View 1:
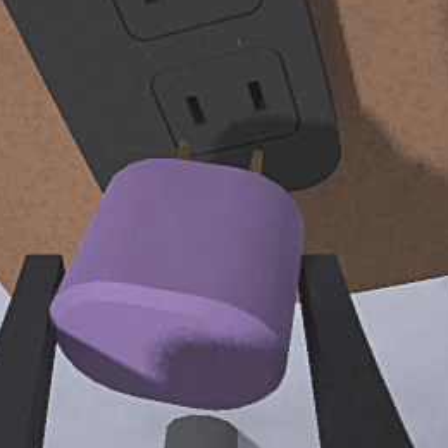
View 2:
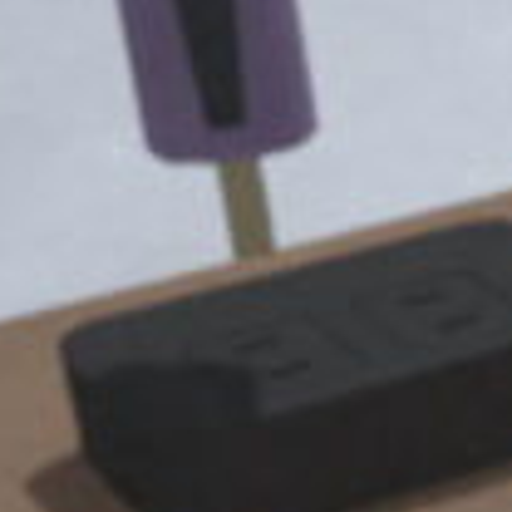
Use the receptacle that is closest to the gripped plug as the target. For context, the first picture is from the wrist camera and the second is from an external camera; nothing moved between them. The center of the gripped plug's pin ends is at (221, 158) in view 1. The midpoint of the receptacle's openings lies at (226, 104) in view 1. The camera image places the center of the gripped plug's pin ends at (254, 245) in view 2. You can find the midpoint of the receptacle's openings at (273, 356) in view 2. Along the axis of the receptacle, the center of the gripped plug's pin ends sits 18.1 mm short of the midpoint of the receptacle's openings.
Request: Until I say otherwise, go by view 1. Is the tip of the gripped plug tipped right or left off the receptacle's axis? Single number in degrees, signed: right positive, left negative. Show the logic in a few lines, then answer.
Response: Tip at (221, 158)
30 mm back along its center line: (183, 286)
If it were straight, that would be at (209, 288)
The difference has a component of 25.5 px left
At about 7.11 px/mm, that's 25.5 / 7.11 = 3.6 mm
Its tail end leans asin(3.6 / 30) = 7° that way, so its tip points right
=> 7
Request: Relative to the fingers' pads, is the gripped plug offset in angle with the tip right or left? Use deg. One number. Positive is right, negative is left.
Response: 13
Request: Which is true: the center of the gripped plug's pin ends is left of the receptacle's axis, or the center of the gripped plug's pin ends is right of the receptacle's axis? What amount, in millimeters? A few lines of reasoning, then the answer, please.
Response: Tip at (221, 158), receptacle at (226, 104)
Gap along the axis ≈ 18.1 mm
Pushed straight in, it lands at (226, 103)
Its miss has a component of 0.2 px left
Scale that way ≈ 5.05 px/mm
Offset = 0.2 / 5.05 = 0.0 mm
=> 0.0 mm
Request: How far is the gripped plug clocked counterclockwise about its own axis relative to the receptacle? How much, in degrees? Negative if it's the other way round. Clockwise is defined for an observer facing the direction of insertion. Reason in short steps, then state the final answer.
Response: Across its tip, its midline runs from (181, 153) to (261, 164)
Matched to the receptacle, that would run from (184, 164) to (260, 153)
So it's rolled about 19° clockwise
=> -19
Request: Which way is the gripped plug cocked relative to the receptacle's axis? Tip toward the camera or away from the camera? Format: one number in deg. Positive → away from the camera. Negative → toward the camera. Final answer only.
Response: -1
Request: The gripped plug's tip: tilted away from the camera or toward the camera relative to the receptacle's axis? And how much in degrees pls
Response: 1 degree toward
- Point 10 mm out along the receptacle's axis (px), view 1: (223, 133)
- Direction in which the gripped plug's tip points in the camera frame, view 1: [0.21, -0.61, 0.76]
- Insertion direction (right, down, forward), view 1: [0.10, -0.62, 0.78]
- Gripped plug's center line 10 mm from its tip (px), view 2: (241, 180)
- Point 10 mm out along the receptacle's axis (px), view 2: (262, 296)
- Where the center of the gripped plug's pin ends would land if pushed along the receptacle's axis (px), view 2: (274, 356)
